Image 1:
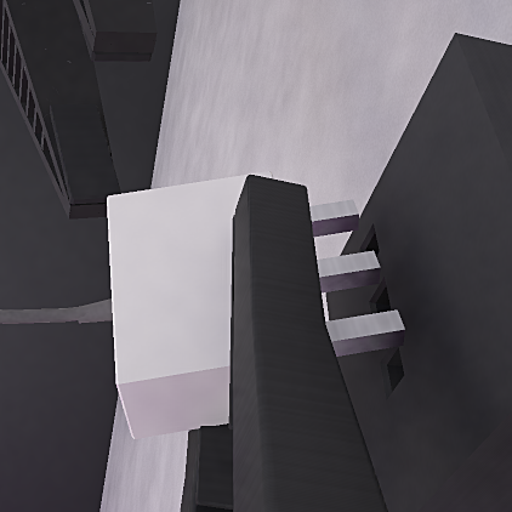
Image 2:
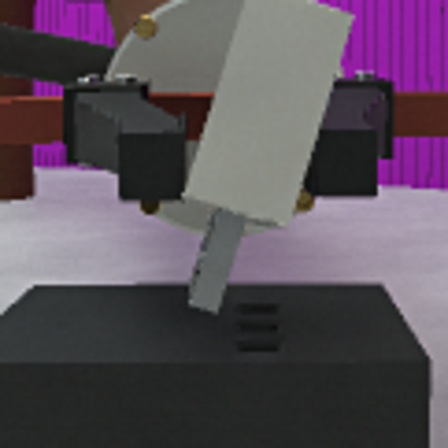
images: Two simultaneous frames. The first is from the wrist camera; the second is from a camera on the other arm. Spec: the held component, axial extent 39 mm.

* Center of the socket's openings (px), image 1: (379, 305)
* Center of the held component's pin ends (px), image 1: (376, 267)
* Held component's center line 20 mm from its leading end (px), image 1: (246, 288)
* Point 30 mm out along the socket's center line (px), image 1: (195, 277)
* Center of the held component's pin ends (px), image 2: (200, 301)
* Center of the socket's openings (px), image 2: (258, 325)
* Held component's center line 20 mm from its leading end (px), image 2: (245, 159)
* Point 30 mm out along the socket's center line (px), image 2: (256, 103)
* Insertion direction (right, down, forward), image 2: [0.02, 0.99, 0.16]
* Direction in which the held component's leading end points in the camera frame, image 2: [-0.30, 0.95, 0.04]
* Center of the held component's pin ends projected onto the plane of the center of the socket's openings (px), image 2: (201, 326)
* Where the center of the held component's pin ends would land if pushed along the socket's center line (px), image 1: (398, 270)
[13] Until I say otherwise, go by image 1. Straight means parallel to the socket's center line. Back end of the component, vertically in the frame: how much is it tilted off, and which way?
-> 17.9°, down
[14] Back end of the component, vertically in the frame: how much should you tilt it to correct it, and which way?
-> 17.9°, up
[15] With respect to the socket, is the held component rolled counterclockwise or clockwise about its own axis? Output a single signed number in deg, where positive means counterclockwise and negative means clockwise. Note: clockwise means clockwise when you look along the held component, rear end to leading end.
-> +3.2
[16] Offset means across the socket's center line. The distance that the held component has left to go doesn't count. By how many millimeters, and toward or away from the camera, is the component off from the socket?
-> 5.3 mm toward the camera.
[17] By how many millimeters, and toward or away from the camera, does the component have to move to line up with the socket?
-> 5.3 mm away from the camera.
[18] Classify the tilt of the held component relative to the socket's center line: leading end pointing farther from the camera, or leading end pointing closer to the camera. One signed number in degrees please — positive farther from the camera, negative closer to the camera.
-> -8.2
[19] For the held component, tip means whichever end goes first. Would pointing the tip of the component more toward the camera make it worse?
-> Yes
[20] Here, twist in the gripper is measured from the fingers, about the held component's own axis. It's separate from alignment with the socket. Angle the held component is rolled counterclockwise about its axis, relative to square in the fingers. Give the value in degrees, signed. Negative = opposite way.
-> +1.2
